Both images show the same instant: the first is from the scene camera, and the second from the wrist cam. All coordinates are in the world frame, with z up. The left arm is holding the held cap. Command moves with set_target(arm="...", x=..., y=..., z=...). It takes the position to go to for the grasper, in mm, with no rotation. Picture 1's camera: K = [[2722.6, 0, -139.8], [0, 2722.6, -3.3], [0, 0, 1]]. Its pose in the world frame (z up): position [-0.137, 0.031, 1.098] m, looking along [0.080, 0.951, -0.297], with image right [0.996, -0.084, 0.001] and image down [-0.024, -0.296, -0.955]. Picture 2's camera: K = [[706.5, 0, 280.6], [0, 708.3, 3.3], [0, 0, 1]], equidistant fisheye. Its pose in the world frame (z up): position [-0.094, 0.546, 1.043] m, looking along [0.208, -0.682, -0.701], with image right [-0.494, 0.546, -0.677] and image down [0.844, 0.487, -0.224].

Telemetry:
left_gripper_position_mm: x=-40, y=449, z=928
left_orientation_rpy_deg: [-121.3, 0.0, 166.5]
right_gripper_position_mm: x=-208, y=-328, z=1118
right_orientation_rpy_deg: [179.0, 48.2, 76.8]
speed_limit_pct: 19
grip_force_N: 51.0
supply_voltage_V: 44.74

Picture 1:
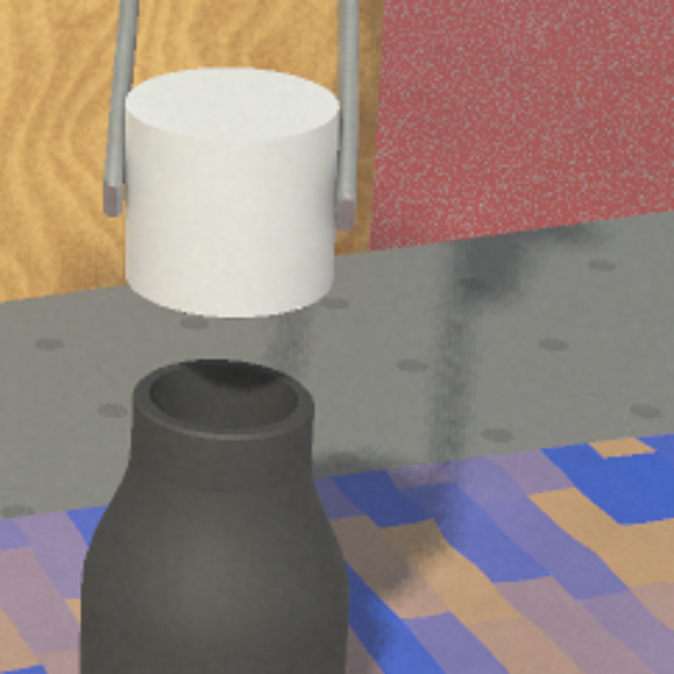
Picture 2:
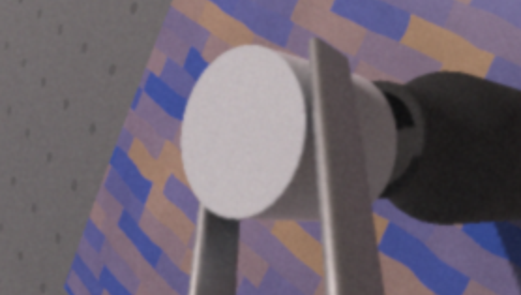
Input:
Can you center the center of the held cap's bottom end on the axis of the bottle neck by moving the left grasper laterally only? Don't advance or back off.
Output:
set_target(arm="left", x=-41, y=445, z=928)

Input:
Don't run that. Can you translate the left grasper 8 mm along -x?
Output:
set_target(arm="left", x=-48, y=449, z=928)
